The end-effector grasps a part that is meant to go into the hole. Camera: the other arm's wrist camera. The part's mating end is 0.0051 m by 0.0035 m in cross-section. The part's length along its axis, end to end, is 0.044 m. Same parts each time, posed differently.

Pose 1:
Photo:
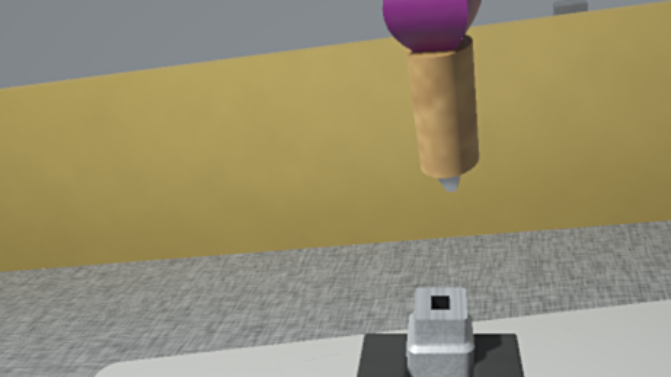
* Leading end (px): (452, 187)
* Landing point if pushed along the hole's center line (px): (451, 304)

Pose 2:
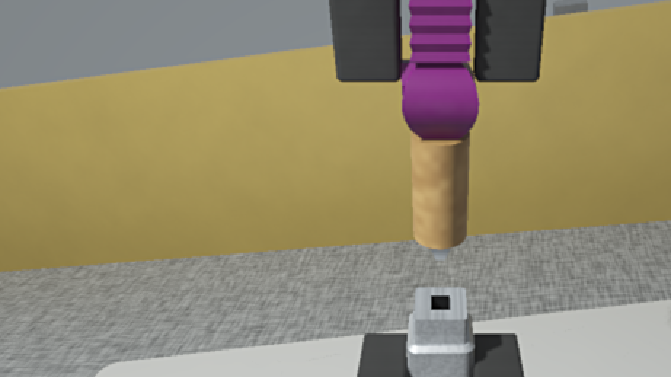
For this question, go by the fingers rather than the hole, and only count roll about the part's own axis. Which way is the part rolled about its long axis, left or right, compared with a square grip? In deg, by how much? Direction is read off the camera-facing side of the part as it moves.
0.0°
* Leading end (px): (440, 257)
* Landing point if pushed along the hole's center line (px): (440, 302)

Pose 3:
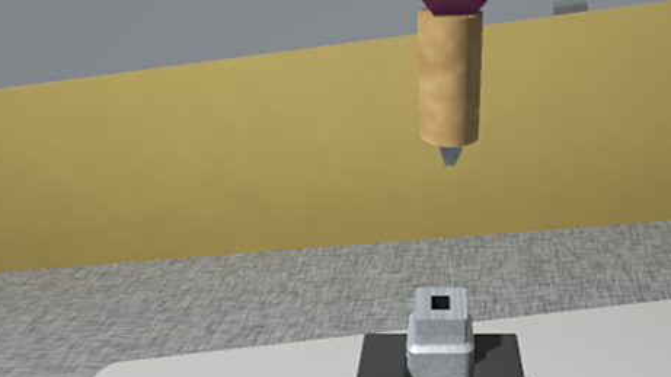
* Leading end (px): (449, 163)
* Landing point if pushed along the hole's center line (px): (447, 299)

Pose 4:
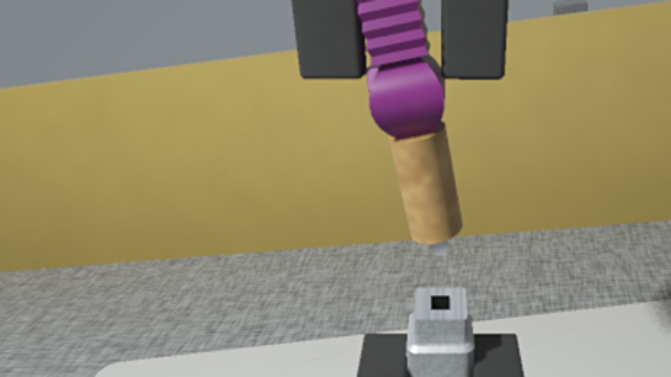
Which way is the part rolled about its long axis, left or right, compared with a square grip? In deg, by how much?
0.2° left
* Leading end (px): (441, 252)
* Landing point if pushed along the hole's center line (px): (441, 298)

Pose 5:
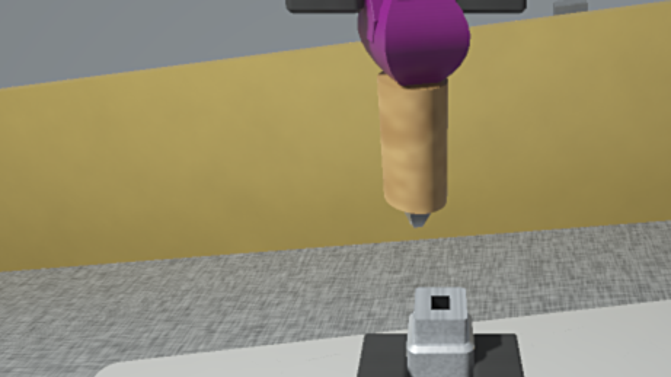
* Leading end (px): (416, 224)
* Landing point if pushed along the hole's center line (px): (418, 324)

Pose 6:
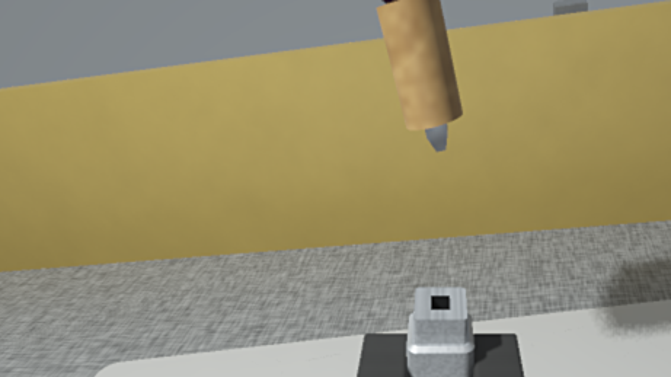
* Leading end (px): (441, 149)
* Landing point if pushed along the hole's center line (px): (441, 296)

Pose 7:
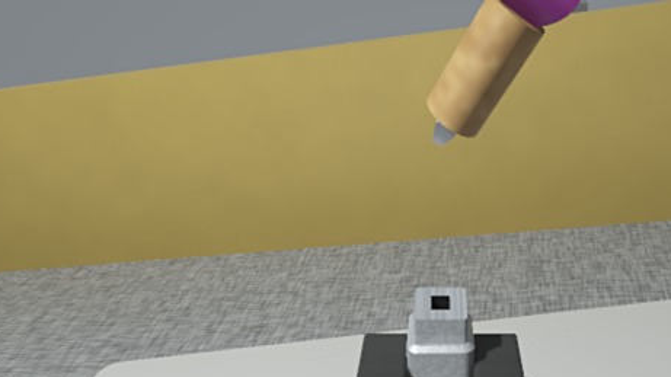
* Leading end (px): (437, 141)
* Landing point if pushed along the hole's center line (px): (437, 299)

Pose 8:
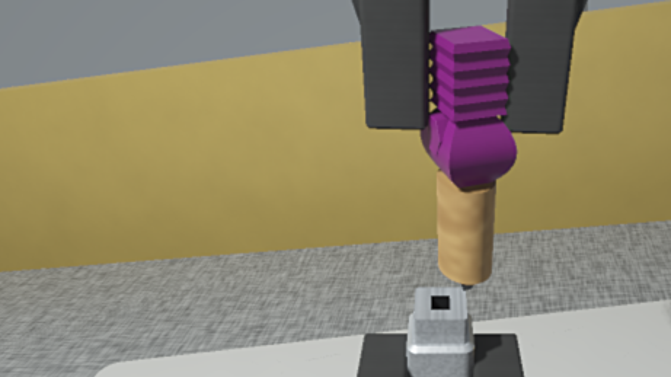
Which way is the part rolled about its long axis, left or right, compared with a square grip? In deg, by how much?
24.3° right
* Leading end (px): (464, 287)
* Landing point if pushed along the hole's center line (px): (464, 299)
